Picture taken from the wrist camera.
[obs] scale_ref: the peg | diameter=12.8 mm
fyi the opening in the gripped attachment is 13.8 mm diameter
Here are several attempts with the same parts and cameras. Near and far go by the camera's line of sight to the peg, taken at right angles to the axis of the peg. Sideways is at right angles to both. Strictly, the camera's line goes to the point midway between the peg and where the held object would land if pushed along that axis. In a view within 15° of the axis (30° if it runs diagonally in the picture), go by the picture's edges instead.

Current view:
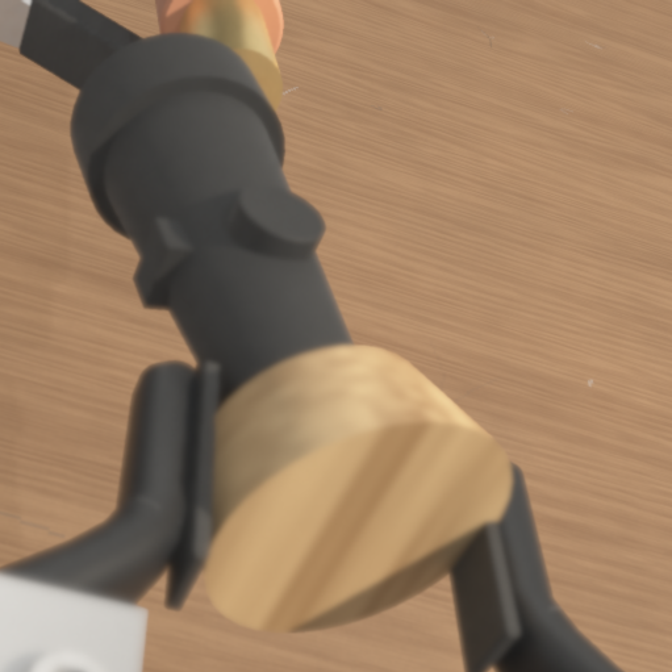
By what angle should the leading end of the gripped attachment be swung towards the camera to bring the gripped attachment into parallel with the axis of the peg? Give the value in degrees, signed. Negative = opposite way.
-5
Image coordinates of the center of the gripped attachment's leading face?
x=166, y=120
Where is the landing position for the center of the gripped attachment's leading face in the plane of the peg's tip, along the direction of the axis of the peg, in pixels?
x=159, y=67

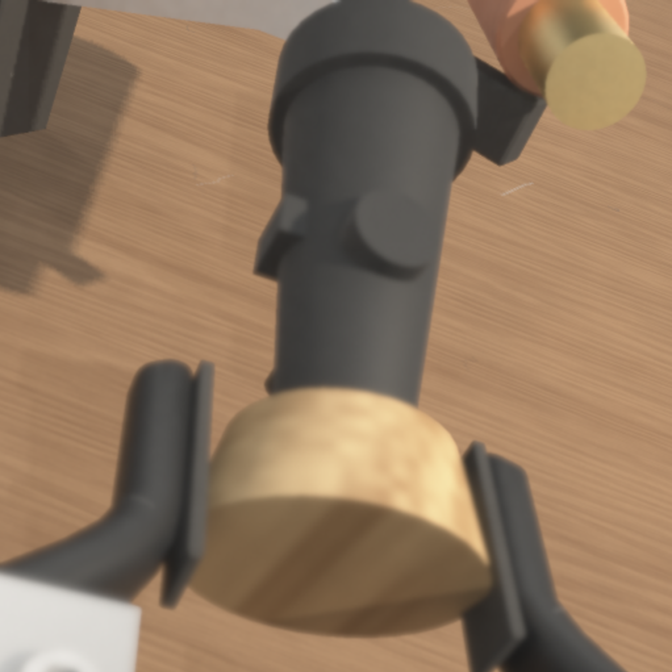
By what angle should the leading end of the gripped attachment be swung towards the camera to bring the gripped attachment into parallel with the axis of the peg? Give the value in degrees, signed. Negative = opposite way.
-15
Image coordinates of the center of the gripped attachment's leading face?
x=376, y=78
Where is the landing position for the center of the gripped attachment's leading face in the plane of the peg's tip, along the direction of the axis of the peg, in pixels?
x=373, y=65

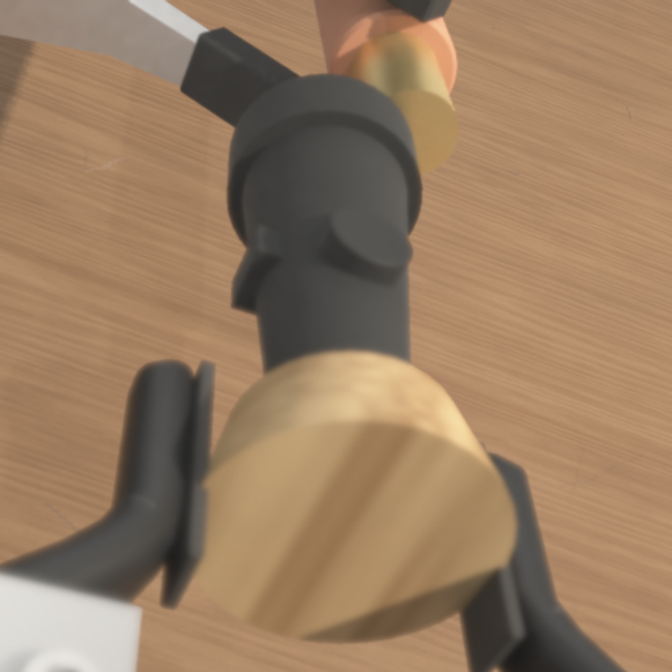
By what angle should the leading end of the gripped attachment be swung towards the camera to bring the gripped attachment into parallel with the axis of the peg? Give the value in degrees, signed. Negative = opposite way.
0
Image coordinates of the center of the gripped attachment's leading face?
x=321, y=159
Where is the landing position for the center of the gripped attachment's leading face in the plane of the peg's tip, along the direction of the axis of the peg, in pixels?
x=320, y=151

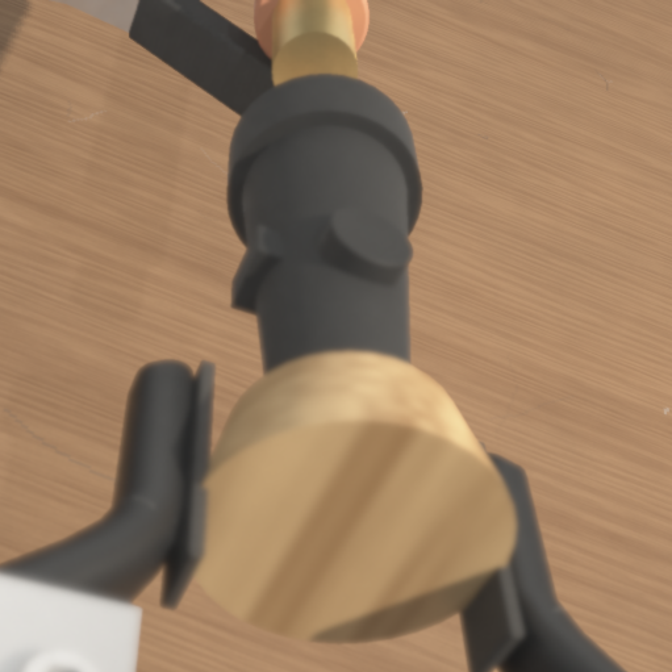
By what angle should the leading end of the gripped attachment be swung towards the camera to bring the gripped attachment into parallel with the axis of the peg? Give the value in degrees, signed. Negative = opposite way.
0
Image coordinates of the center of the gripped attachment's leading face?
x=321, y=159
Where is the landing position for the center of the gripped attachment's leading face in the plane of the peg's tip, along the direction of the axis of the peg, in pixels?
x=315, y=72

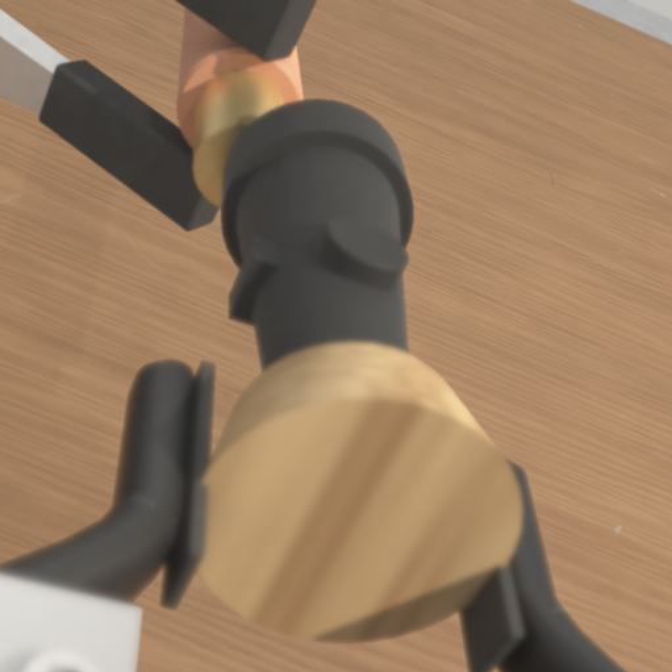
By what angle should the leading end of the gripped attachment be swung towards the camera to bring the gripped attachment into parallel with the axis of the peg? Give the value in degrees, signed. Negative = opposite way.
1
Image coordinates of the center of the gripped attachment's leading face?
x=313, y=184
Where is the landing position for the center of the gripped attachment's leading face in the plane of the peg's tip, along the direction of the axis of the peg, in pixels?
x=313, y=183

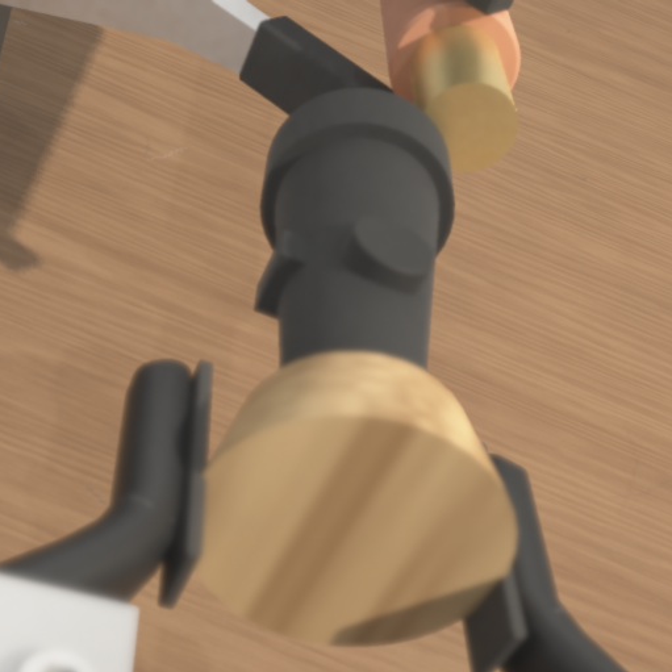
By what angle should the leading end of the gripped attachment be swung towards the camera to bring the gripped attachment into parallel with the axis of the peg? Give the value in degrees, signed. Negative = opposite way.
1
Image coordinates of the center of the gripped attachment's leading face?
x=357, y=173
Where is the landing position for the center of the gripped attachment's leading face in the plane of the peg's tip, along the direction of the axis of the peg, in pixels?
x=357, y=170

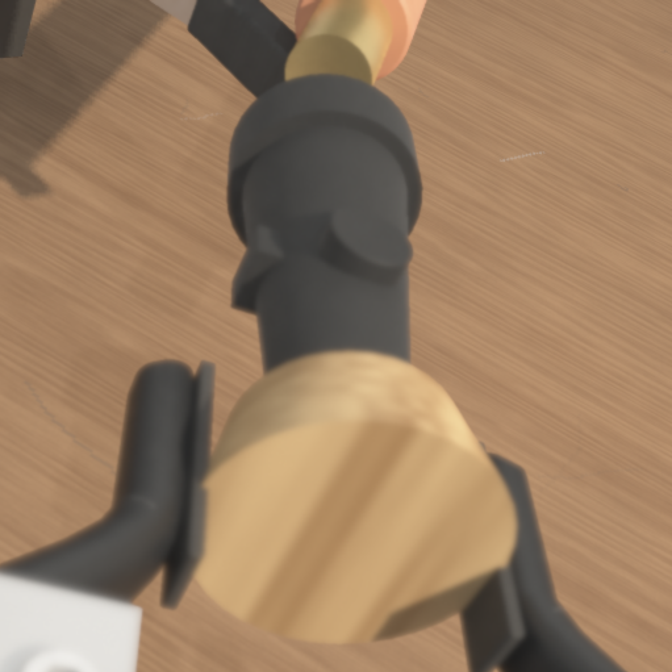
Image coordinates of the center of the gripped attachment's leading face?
x=321, y=159
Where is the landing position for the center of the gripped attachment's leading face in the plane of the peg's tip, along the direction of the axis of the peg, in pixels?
x=349, y=97

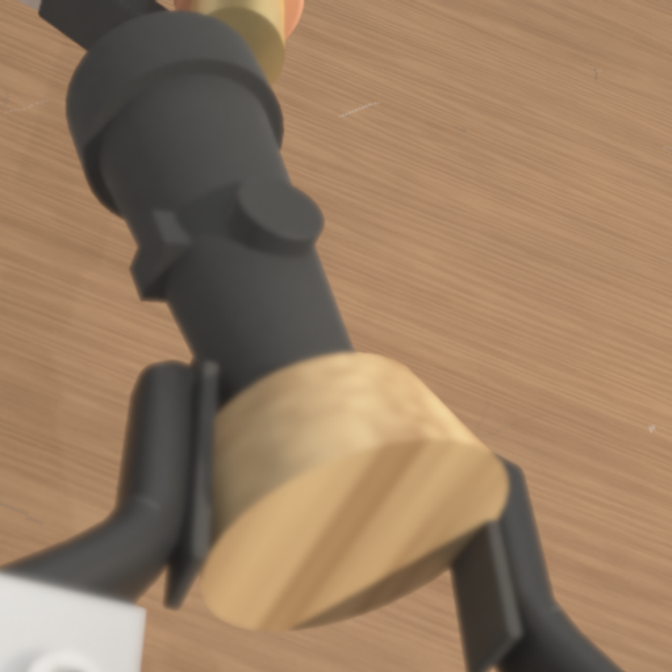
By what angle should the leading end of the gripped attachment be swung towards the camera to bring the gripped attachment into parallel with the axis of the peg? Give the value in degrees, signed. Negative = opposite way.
-8
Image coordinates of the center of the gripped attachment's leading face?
x=163, y=97
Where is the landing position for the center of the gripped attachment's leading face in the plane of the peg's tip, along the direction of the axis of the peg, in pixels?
x=168, y=63
